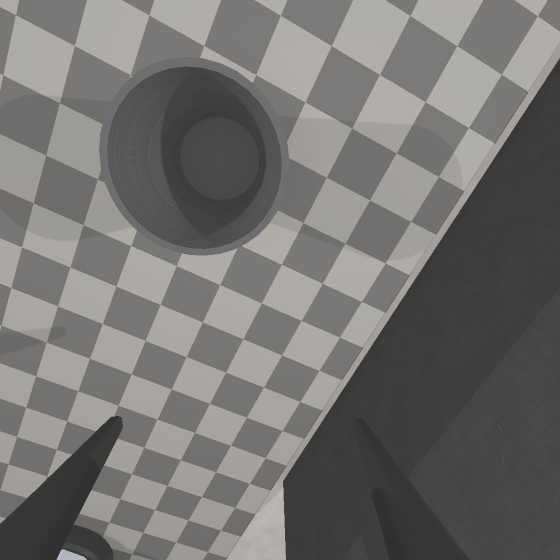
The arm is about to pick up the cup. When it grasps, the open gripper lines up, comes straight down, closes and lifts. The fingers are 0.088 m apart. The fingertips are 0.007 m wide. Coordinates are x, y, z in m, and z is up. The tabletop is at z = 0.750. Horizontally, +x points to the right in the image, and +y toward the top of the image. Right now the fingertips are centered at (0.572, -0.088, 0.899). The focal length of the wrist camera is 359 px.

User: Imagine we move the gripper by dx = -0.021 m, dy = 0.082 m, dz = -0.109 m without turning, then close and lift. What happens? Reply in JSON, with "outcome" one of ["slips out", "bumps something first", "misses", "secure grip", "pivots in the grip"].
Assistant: {"outcome": "secure grip"}
